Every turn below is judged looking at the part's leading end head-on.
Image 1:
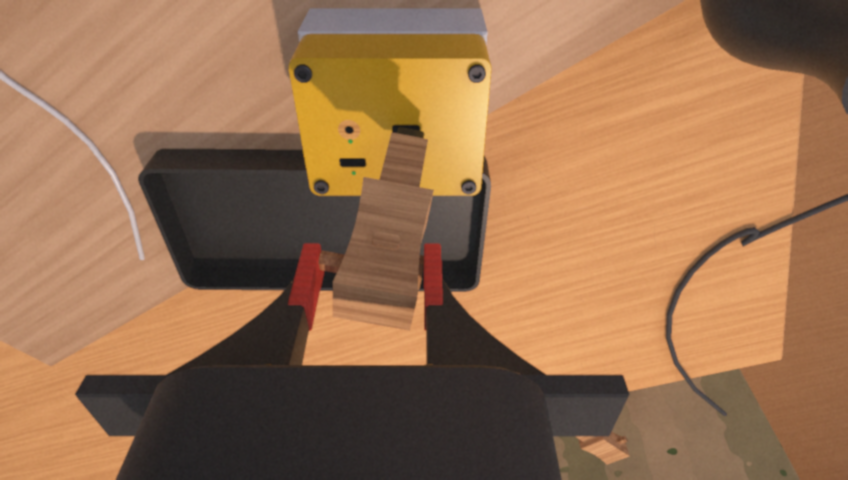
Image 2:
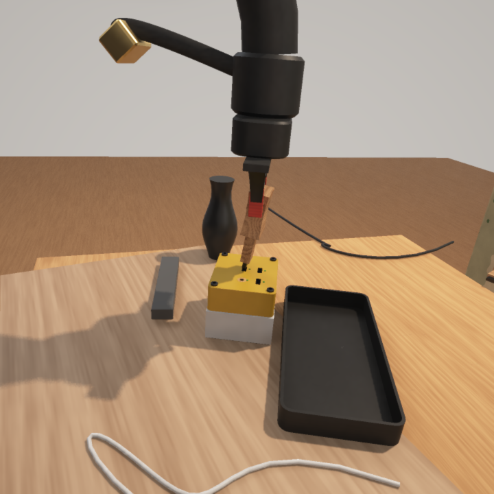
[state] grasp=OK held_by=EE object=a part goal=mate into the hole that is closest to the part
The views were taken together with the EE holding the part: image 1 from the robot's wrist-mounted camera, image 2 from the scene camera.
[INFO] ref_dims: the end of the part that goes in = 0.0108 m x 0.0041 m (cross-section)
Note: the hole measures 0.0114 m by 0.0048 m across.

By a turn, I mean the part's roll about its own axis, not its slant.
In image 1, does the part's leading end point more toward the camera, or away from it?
Away

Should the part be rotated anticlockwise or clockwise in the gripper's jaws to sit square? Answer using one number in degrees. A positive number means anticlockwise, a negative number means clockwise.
-8
